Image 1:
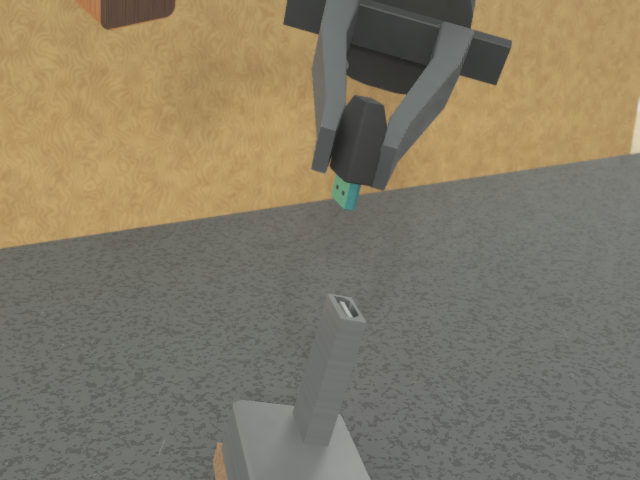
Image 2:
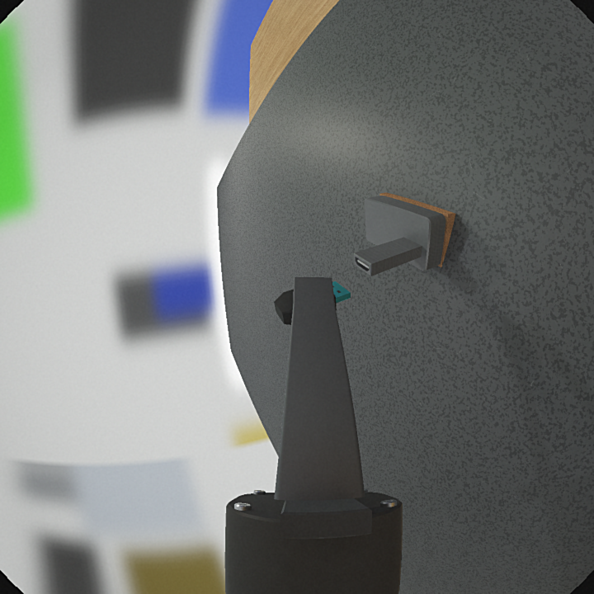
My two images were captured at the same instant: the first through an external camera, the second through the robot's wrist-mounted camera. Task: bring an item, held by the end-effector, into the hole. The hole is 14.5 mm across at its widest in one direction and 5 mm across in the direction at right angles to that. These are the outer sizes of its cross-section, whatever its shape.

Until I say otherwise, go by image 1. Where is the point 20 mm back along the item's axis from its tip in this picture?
(358, 143)
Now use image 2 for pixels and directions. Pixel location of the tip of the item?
(343, 290)
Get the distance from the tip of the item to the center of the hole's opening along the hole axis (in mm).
26.3
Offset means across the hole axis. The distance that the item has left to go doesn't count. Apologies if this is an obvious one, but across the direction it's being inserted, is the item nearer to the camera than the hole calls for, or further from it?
nearer
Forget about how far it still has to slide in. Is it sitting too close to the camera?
Yes
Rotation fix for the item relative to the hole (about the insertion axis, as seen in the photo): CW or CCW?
CW
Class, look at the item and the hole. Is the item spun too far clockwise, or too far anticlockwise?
anticlockwise
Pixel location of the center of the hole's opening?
(362, 264)
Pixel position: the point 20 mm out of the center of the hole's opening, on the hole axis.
(333, 274)
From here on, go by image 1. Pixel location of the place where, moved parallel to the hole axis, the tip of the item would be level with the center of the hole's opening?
(322, 278)
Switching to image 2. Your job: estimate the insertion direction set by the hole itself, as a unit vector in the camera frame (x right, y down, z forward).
[0.91, -0.34, 0.24]
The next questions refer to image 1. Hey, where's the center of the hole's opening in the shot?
(347, 306)
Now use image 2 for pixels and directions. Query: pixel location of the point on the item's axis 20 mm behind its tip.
(306, 303)
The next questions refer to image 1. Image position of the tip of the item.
(343, 203)
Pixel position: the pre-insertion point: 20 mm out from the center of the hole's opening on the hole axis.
(365, 246)
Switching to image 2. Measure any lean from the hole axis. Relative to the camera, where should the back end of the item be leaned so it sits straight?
Away from the camera
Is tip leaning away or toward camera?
away
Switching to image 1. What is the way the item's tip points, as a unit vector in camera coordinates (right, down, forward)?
[-0.22, 0.93, 0.30]
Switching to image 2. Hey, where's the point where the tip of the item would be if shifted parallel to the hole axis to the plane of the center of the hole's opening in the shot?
(384, 274)
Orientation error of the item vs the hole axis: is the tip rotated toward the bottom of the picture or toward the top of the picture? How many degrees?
2° down
